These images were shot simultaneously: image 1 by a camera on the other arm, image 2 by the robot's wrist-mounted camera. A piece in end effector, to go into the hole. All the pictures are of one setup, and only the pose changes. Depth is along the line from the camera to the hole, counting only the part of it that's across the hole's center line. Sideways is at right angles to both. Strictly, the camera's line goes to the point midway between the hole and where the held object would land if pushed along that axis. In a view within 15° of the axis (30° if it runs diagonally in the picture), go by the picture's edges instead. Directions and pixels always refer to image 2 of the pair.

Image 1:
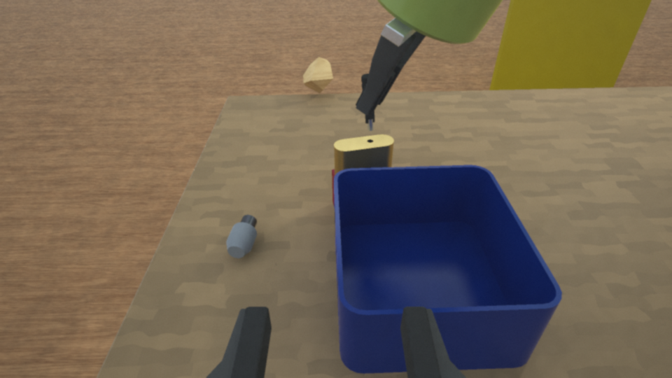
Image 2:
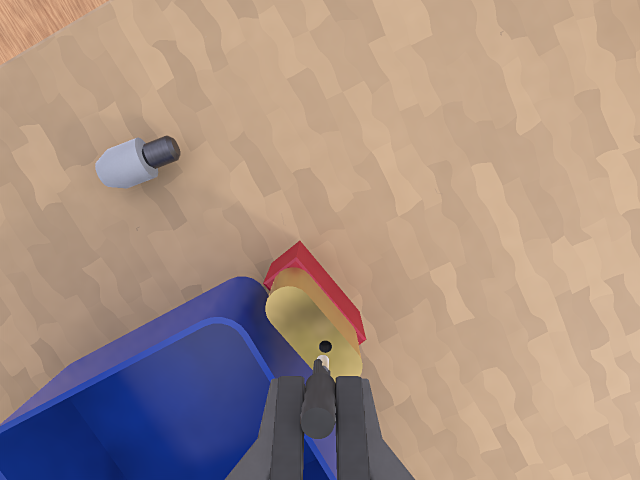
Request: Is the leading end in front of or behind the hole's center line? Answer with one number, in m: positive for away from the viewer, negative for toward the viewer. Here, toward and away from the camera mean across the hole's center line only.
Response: +0.0003
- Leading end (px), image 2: (322, 360)
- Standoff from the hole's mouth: 0.0101 m

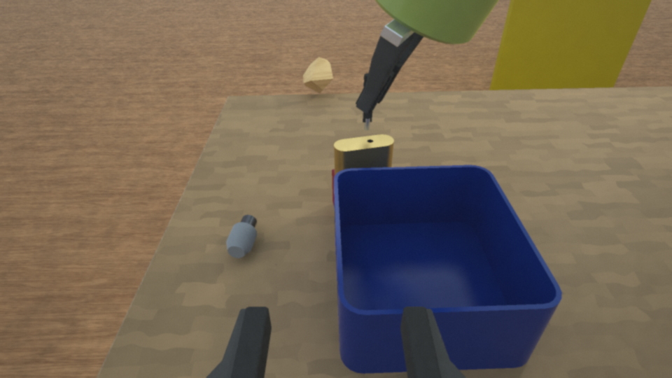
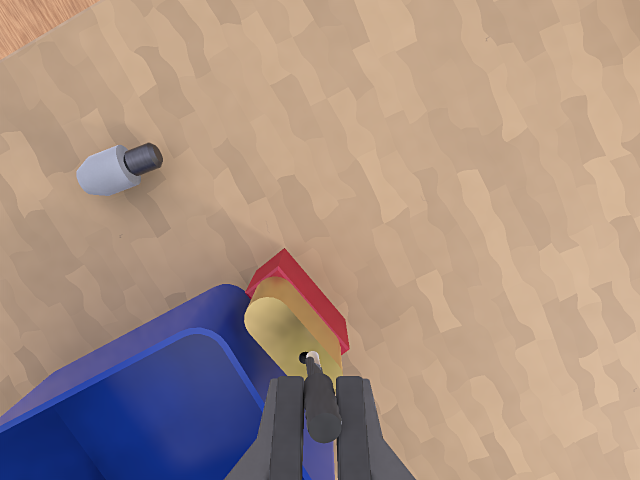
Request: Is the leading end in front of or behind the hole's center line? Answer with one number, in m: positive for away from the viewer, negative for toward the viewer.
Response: -0.0043
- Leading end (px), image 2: (312, 356)
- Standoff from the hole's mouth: 0.0075 m

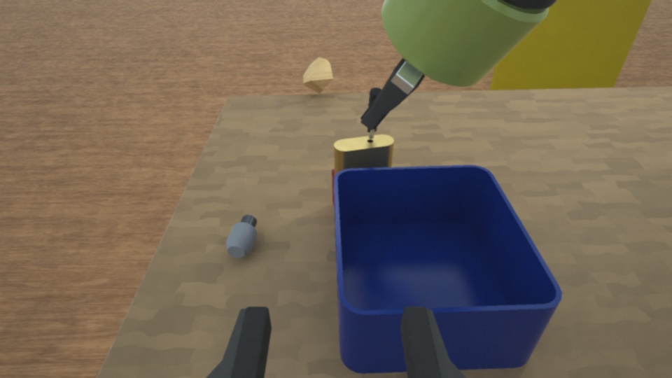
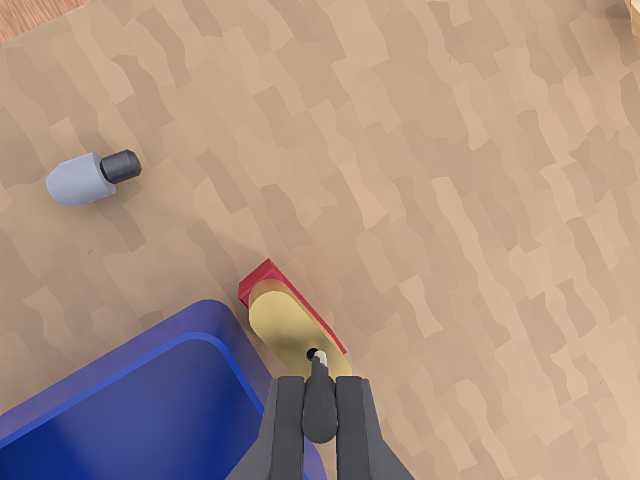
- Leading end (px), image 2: (319, 356)
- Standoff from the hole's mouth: 0.0022 m

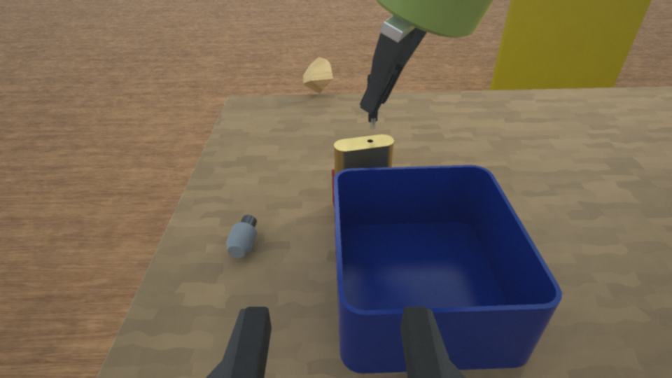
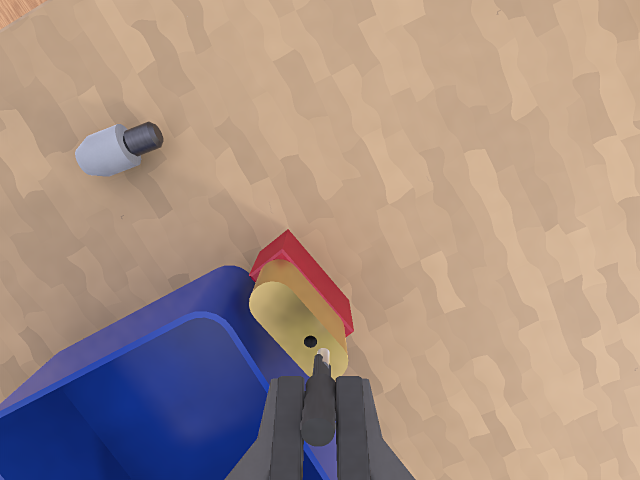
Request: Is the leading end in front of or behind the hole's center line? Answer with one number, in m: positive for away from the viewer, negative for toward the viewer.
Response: -0.0002
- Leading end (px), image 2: (323, 353)
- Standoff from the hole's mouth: 0.0084 m
